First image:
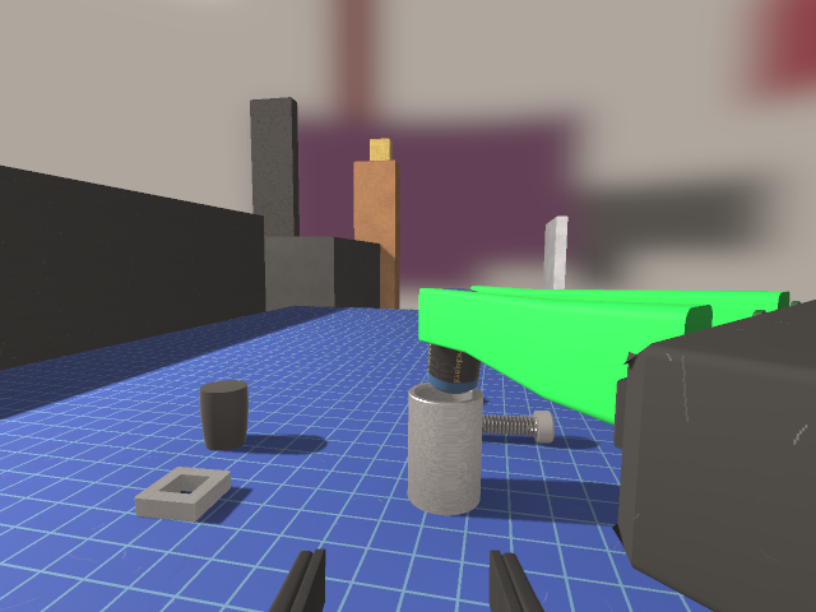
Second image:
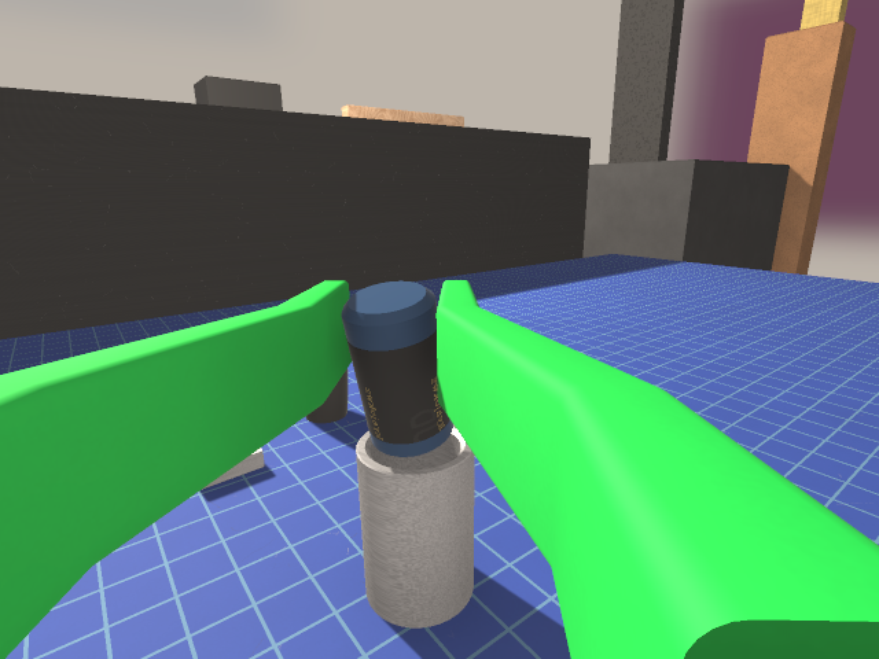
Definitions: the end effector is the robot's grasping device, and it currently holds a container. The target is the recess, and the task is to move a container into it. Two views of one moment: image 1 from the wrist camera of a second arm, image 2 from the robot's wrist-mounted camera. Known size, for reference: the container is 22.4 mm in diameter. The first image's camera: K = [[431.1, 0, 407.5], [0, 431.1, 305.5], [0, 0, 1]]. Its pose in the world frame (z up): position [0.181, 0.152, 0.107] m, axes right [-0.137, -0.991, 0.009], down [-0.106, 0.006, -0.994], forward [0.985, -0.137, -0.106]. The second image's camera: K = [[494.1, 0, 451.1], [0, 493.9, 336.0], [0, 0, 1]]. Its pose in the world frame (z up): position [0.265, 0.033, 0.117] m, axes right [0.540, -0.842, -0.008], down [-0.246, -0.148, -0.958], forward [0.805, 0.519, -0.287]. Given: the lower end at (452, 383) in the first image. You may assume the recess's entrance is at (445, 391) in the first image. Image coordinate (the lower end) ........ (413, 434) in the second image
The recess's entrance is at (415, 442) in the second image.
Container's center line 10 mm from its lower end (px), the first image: (454, 362)
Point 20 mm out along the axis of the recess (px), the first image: (446, 347)
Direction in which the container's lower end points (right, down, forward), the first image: [-0.06, 0.95, 0.32]
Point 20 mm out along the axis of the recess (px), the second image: (413, 376)
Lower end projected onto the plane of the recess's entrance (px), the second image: (413, 450)
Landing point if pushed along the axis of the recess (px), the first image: (452, 394)
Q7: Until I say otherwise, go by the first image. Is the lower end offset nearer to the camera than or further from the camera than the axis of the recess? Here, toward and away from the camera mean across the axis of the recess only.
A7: Nearer
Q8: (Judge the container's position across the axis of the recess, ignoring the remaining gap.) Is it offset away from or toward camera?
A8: Toward
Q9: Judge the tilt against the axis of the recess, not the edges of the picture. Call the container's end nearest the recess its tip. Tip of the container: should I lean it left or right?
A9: Right.
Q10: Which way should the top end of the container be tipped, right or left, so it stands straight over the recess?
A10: It should be tipped left.
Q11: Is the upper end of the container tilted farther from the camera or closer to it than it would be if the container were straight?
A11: closer
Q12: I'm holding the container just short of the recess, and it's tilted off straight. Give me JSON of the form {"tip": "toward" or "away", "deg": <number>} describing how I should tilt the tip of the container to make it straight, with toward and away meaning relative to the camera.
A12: {"tip": "toward", "deg": 12}
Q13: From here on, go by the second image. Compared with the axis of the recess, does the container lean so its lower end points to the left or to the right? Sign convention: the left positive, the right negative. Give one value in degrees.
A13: -7
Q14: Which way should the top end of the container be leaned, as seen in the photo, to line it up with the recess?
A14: Right
